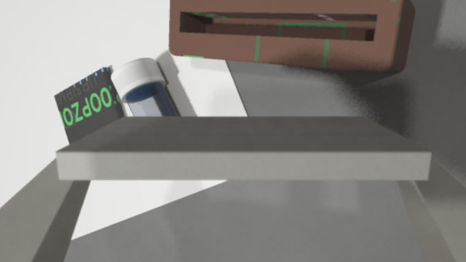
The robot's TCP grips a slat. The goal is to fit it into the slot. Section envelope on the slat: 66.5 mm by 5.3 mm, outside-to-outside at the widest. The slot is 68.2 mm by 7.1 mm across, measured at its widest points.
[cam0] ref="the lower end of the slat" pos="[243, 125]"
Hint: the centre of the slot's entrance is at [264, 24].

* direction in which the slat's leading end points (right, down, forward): [0.00, -0.26, 0.97]
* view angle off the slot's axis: 28°
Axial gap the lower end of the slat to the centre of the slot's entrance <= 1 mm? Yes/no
no
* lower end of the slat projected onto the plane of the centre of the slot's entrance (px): [273, 118]
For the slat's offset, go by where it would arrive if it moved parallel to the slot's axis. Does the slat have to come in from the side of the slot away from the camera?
No
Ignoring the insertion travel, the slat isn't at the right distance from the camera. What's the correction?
Move it farther from the camera.
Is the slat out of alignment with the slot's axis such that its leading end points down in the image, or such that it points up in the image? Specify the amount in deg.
up, 2°
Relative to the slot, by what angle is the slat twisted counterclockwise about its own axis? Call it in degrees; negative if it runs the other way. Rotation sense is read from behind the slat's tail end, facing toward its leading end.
+4
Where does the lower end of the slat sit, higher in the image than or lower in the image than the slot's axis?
lower
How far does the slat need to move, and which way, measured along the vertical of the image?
29.5 mm toward the top
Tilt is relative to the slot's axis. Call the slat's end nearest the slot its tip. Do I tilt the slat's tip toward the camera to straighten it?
Yes.
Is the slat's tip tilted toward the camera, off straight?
No.
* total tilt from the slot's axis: 30°
